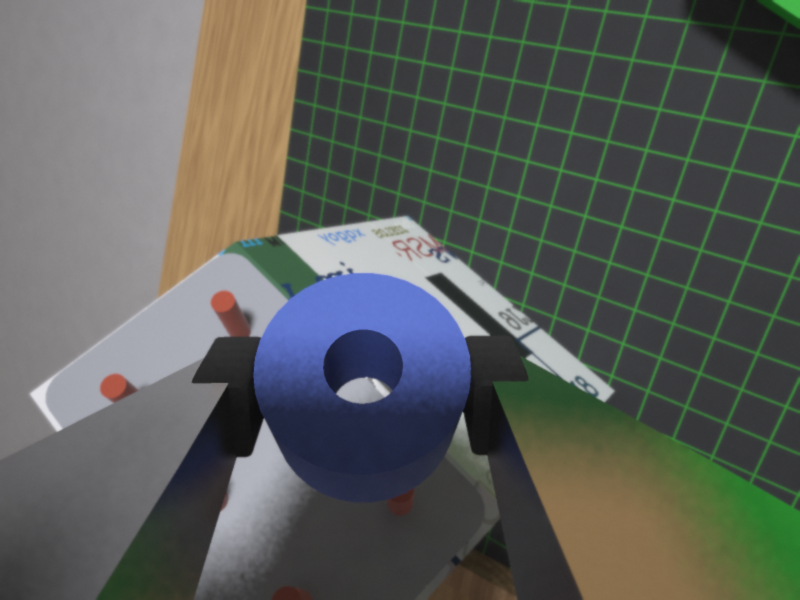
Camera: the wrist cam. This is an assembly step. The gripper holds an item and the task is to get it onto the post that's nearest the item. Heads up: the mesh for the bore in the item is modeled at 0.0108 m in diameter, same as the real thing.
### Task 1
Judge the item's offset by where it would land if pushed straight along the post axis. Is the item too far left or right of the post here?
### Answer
left
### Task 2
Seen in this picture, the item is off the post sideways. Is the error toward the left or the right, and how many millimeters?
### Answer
Toward the left, 5 mm
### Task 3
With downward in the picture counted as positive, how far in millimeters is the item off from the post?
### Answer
+2 mm
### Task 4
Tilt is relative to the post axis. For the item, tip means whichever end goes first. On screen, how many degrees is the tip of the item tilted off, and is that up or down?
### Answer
2°, down
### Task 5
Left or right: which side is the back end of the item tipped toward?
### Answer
Right
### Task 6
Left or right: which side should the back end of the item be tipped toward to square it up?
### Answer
Left
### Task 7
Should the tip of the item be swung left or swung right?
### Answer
It should be swung right.
